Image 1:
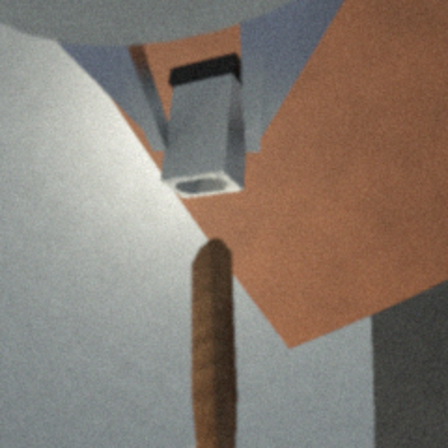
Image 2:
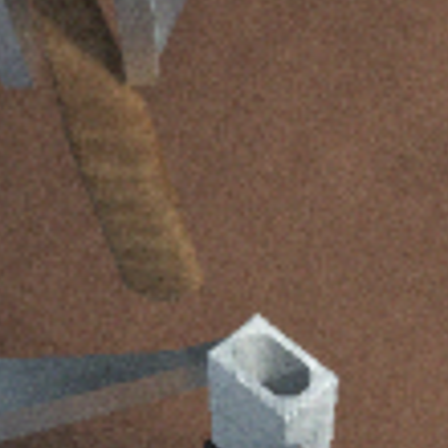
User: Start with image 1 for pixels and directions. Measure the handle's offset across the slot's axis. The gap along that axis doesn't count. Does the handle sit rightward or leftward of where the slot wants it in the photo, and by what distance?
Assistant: Rightward, 4.0 mm
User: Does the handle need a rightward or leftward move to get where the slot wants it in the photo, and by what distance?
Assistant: Leftward, 4.0 mm
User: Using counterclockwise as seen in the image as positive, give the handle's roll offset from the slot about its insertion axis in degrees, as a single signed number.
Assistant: 34.2
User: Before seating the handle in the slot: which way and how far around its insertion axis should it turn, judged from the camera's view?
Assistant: clockwise 34.2°
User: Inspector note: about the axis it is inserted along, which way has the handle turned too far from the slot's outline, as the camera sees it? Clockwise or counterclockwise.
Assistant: counterclockwise
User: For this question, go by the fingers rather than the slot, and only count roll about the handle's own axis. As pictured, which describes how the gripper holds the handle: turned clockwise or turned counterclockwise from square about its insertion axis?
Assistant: It's held turned clockwise from square.
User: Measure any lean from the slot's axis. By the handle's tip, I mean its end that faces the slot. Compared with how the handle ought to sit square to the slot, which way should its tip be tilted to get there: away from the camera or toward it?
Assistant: Toward it
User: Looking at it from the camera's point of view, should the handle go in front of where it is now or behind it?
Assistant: behind
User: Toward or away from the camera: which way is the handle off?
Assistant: Toward the camera
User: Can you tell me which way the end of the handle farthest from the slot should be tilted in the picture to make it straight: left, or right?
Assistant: Left
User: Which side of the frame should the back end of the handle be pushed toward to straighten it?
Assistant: Left
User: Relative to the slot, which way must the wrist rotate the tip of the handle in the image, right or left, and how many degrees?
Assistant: Right, 4.2 degrees
